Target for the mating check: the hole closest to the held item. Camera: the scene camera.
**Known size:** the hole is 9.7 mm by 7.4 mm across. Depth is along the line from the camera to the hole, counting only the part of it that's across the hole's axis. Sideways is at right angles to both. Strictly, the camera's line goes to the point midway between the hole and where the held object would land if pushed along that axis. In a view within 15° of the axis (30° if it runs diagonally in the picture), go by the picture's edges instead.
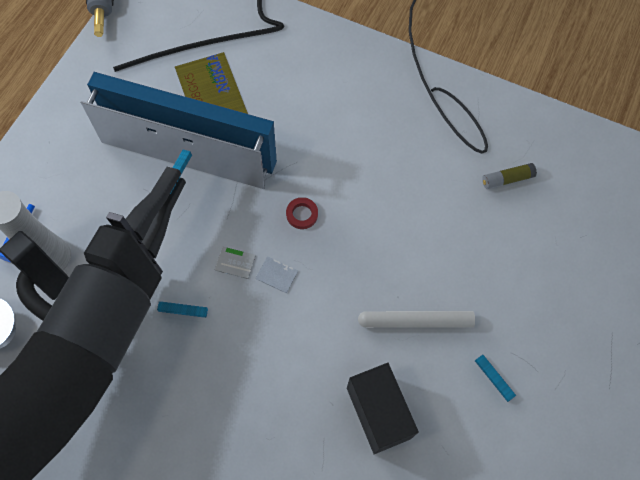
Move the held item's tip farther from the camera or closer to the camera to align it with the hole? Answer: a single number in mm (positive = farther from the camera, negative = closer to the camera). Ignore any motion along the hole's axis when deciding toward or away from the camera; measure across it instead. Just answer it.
+1.4
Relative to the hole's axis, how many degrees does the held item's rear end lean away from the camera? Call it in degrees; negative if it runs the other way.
-3
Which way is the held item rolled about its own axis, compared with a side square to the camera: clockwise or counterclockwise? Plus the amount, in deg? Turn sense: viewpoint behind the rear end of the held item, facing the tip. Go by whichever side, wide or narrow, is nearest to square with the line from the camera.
Unclear from this view: probably between 14° counterclockwise and 62° counterclockwise. I'd look again from closer, or from another side.
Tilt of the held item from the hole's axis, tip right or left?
right
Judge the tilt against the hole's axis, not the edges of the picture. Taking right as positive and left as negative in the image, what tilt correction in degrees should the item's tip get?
-5°
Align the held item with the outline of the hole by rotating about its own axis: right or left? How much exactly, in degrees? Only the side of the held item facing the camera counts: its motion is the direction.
Unclear from this view: probably between 30° left and 18° right. A closer look or another angle would help.
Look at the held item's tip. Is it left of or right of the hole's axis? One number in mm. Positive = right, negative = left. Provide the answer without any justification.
+3.5
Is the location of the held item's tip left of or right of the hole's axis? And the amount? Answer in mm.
3.5 mm right
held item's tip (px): [187, 152]
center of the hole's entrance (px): [188, 141]
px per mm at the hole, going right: 1.1
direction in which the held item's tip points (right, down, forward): [0.36, -0.83, 0.42]
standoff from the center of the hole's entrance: 10.7 mm
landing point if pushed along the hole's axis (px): [191, 142]
